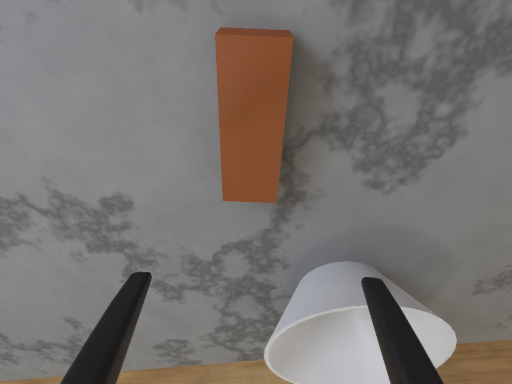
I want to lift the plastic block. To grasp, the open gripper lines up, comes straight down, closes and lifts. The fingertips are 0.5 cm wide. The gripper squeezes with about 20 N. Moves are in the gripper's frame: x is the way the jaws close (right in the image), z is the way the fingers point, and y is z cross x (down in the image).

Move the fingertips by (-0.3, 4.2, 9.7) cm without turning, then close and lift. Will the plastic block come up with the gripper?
No.

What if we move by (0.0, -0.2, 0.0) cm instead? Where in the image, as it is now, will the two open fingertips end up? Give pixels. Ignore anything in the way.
(150, 272) and (362, 277)

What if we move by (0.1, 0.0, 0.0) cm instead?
(154, 275) and (364, 280)

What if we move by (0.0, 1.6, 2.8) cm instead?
(175, 248) and (338, 251)

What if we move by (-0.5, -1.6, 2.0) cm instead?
(145, 210) and (344, 215)
